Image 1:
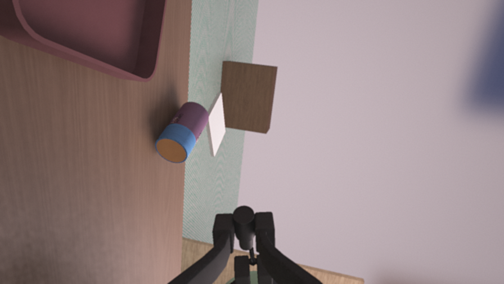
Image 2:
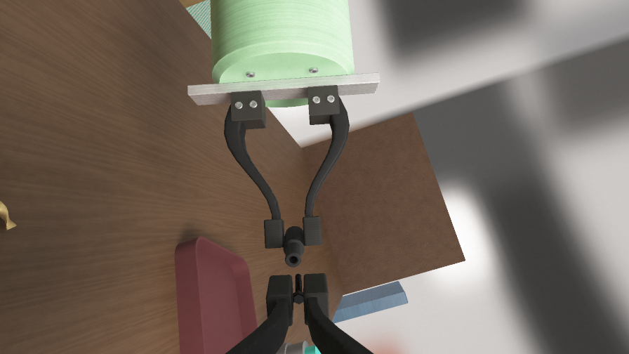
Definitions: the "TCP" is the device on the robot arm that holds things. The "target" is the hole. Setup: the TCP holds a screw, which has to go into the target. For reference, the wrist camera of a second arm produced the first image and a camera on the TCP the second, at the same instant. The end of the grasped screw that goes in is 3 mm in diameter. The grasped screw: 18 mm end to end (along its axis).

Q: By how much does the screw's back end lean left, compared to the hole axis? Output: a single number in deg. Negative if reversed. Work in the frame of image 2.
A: -1.7
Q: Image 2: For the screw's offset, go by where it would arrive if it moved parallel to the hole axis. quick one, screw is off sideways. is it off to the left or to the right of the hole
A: to the right
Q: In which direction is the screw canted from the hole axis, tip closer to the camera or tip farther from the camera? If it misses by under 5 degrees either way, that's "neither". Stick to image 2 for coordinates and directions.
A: neither
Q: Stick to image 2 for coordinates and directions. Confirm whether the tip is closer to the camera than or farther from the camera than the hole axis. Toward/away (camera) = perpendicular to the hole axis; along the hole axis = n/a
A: Farther
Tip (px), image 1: (251, 248)
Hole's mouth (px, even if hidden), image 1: (246, 244)
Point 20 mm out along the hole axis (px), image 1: (247, 260)
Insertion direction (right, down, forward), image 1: [-0.03, -0.74, -0.67]
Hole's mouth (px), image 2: (293, 260)
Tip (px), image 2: (298, 276)
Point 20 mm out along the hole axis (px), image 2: (291, 282)
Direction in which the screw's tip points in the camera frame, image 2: [-0.05, -0.27, 0.96]
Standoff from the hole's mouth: 10.3 mm
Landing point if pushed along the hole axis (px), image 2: (298, 265)
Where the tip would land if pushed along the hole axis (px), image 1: (250, 239)
